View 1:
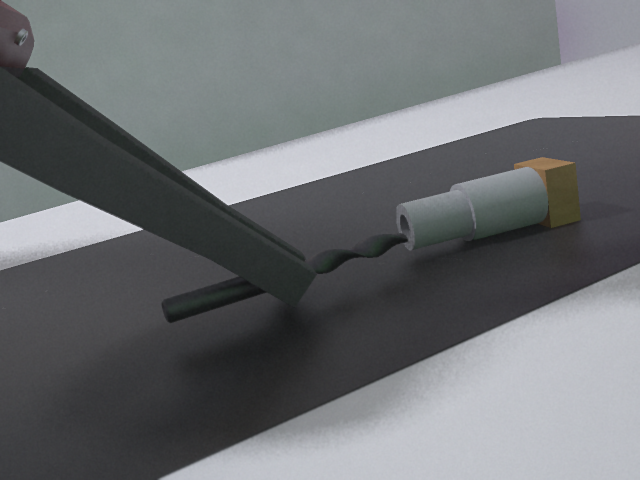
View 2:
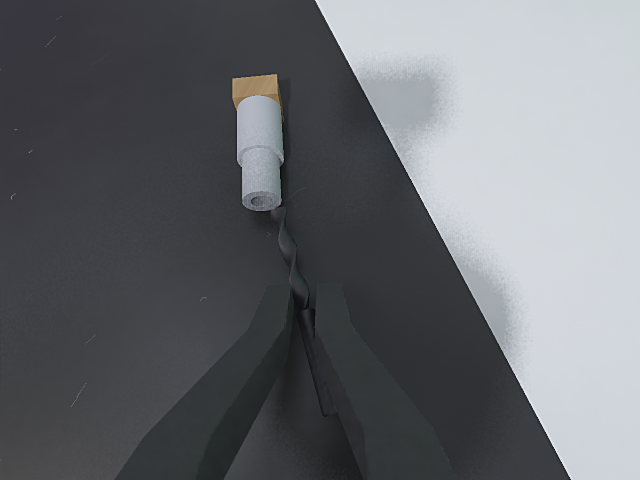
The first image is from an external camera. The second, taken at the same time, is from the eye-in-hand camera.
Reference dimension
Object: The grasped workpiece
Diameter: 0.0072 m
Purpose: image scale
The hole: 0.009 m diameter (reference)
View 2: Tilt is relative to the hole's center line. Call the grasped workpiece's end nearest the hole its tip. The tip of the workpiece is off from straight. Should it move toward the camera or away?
toward

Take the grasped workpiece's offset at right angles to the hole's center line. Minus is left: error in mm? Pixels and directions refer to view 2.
6.5 mm

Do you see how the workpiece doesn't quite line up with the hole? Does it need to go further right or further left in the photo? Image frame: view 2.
It needs to go further left.

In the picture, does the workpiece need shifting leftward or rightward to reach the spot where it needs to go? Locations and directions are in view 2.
It needs shifting leftward.

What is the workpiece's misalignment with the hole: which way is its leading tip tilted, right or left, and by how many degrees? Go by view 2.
Left, 11 degrees

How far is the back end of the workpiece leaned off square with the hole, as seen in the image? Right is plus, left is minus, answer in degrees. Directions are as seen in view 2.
11°
